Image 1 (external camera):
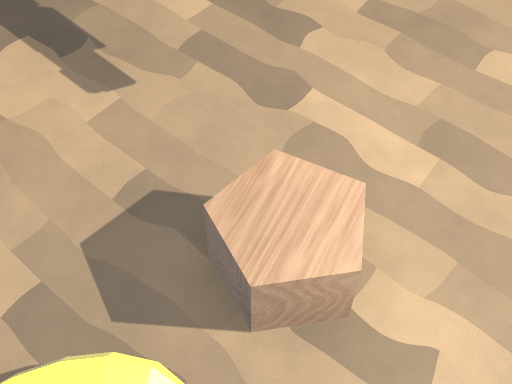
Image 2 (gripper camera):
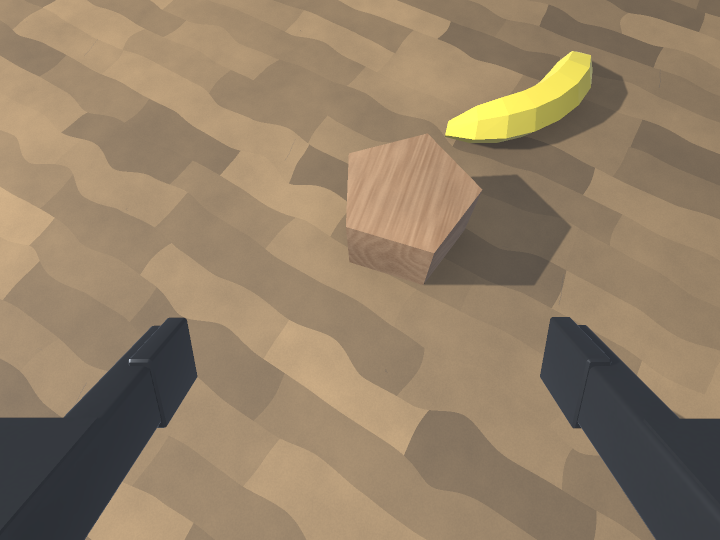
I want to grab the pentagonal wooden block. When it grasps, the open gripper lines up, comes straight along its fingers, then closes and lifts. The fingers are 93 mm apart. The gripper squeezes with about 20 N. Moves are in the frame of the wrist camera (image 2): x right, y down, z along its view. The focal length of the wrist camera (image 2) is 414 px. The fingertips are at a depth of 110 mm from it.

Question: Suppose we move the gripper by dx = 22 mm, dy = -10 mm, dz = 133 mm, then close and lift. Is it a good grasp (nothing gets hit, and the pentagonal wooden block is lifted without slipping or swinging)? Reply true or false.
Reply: false

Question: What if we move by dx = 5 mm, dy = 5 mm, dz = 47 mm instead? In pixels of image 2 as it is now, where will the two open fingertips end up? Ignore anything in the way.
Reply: (257, 337) and (502, 337)

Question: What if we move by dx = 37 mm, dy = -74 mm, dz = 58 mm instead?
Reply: (341, 140) and (571, 138)
